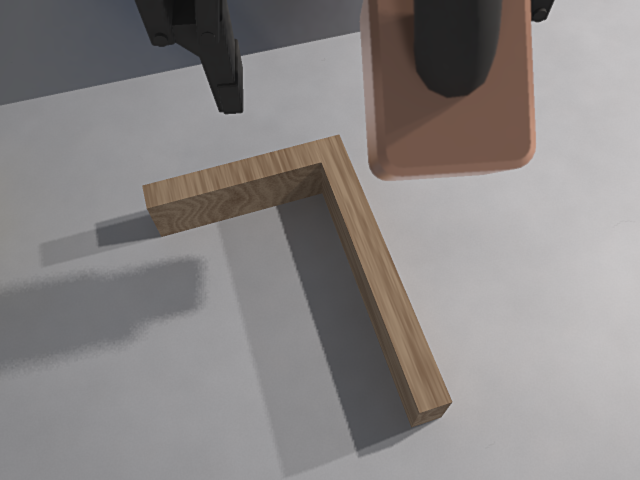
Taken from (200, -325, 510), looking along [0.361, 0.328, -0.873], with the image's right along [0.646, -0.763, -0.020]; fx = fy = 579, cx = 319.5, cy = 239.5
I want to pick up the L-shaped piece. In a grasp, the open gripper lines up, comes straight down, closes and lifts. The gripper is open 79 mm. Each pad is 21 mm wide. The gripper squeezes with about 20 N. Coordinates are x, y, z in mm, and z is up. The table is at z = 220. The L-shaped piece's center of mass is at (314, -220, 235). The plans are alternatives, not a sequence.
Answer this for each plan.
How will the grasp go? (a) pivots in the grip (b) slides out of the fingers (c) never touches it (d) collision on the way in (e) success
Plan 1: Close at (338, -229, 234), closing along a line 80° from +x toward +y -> d
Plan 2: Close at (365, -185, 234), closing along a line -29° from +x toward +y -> d
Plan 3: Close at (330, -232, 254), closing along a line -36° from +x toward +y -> c
